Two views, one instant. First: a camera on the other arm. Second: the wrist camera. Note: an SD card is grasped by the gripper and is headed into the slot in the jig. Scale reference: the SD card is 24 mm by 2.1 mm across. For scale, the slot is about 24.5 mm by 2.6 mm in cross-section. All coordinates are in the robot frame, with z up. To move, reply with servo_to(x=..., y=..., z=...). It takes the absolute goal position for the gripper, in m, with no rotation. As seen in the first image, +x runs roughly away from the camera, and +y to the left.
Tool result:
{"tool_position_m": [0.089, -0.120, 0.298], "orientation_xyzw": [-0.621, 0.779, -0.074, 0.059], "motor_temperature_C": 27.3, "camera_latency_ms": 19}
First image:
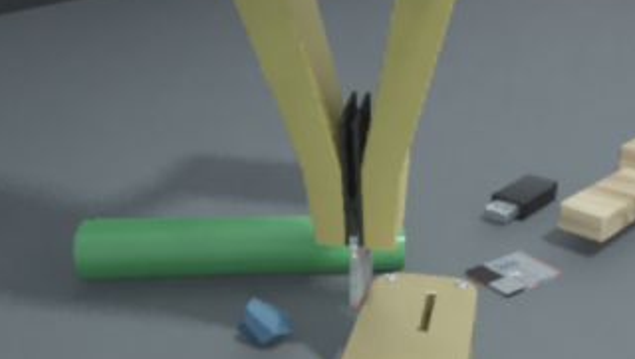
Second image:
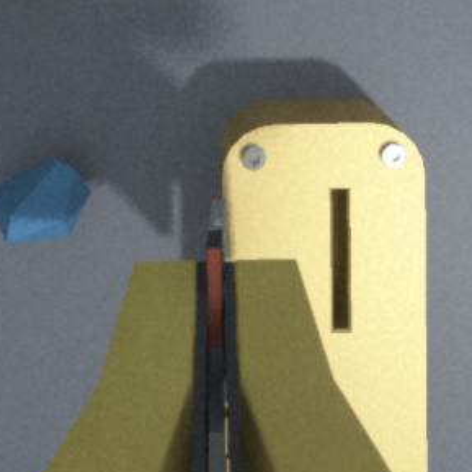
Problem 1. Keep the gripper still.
servo_to(x=0.089, y=-0.120, z=0.298)
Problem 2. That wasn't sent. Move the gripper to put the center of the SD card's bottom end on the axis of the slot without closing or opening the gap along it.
servo_to(x=0.084, y=-0.140, z=0.298)
